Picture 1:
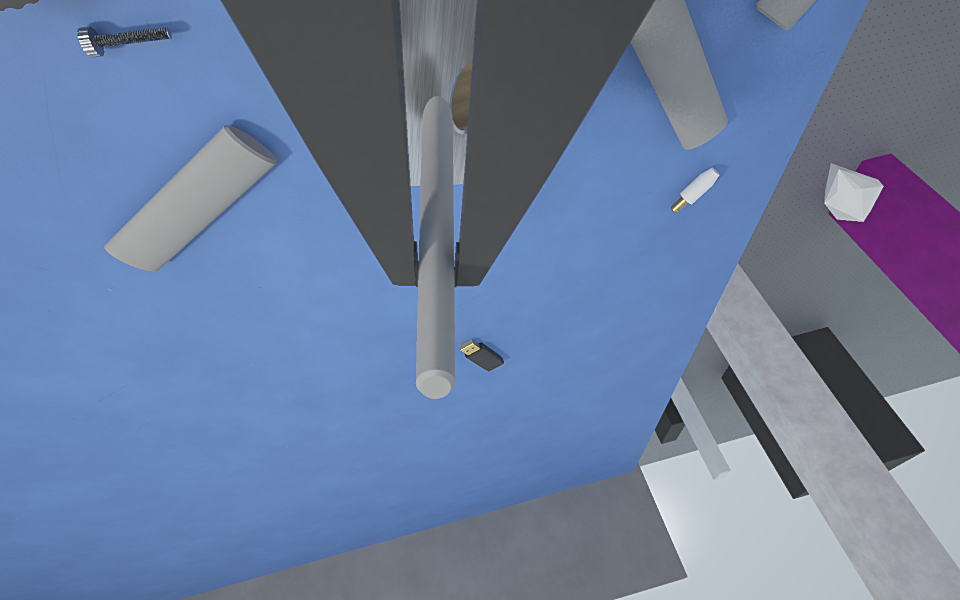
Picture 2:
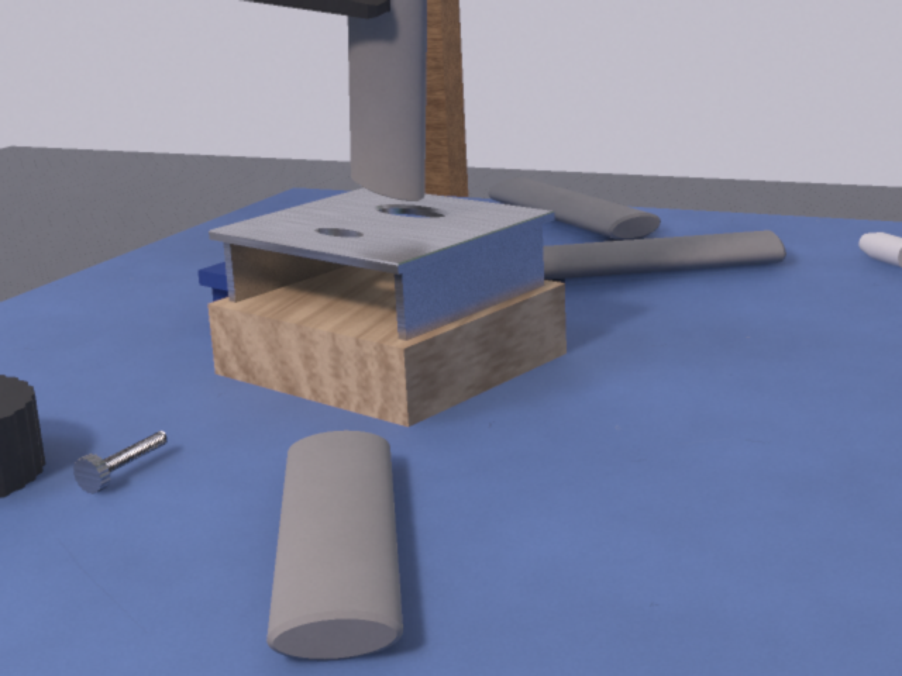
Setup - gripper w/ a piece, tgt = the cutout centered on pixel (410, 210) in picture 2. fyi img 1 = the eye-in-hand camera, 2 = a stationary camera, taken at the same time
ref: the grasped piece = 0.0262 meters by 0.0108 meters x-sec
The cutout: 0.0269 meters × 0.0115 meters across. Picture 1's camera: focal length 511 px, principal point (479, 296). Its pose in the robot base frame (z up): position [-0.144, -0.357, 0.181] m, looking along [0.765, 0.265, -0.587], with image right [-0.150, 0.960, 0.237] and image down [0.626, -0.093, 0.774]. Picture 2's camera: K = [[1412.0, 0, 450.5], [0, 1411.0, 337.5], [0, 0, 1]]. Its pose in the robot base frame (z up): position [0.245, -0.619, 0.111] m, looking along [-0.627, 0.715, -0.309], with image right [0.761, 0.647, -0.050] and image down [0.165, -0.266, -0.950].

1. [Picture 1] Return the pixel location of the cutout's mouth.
(467, 100)
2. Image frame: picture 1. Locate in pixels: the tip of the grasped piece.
(437, 122)
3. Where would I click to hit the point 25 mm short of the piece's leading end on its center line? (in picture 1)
(437, 179)
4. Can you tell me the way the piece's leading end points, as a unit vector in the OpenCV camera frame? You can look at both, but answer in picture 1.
[-0.03, -0.90, 0.43]
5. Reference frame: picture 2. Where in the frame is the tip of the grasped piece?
(387, 189)
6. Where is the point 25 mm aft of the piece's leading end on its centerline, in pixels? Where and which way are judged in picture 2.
(387, 112)
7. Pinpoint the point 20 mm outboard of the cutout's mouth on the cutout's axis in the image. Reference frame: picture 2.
(407, 146)
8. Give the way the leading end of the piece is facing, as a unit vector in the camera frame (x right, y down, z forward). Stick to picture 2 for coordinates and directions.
[-0.02, 0.83, 0.56]
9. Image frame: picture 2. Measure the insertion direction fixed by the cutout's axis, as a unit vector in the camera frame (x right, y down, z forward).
[0.05, 0.95, 0.31]
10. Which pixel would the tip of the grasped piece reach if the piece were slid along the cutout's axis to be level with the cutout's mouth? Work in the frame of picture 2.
(389, 220)
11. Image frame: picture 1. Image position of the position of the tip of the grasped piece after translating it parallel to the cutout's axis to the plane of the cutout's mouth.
(432, 107)
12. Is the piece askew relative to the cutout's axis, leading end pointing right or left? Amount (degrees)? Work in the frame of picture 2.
left, 3°
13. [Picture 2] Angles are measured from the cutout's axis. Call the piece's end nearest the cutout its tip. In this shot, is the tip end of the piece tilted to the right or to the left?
It's tilted to the left.
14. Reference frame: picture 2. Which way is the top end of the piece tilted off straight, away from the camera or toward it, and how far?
Toward the camera, 17 degrees
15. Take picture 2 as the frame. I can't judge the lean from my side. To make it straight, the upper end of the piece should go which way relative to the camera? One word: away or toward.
away
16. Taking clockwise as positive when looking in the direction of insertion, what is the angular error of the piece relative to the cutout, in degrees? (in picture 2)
-6°
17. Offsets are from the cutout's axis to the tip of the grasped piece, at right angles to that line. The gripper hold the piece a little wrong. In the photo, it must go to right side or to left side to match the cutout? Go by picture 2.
Right side
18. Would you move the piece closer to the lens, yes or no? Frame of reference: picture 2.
No
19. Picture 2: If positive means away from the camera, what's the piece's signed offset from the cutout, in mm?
-11.5 mm
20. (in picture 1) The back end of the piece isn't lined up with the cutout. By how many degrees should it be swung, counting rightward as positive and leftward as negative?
+15°
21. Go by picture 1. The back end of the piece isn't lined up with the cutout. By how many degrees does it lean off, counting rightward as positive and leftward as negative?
-15°
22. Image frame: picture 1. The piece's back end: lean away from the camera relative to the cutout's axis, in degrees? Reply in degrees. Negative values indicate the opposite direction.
9
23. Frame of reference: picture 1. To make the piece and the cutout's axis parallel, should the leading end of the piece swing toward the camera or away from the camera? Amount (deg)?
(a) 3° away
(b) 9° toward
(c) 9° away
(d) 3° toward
c
